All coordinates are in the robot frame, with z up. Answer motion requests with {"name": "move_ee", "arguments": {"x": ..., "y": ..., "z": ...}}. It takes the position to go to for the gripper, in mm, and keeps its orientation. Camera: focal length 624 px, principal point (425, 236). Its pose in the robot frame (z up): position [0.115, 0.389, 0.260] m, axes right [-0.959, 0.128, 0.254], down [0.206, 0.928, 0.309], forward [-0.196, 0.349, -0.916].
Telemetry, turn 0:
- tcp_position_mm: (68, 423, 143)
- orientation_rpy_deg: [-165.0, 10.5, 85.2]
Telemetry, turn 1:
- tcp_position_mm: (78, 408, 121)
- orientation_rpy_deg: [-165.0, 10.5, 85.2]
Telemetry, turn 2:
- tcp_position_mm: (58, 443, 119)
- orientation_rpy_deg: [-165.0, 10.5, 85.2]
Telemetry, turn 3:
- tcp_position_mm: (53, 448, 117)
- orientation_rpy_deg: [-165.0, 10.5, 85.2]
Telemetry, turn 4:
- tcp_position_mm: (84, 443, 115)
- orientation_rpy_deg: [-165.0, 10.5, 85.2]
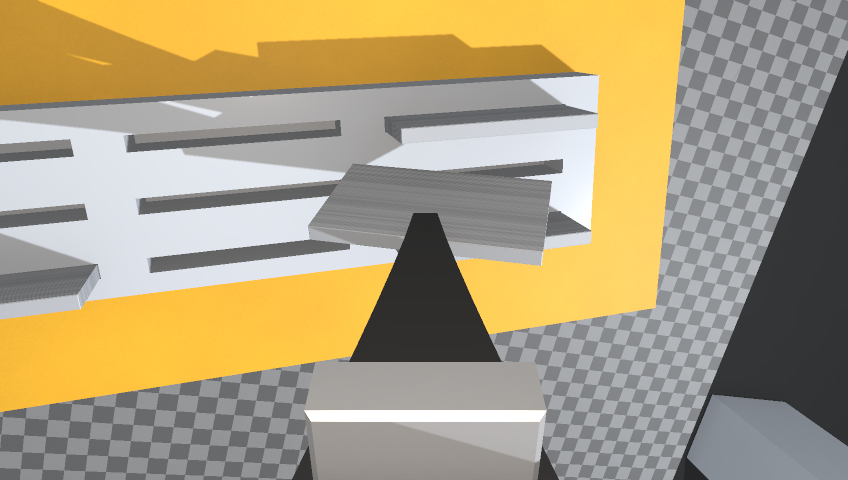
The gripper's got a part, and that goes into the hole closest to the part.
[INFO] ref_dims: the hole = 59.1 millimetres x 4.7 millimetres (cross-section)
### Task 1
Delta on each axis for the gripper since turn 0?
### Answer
(16, 20, -28)

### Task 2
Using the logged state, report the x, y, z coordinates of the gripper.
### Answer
(84, 443, 115)

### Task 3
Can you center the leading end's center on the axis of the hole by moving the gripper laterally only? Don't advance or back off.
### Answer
{"name": "move_ee", "arguments": {"x": 70, "y": 448, "z": 115}}
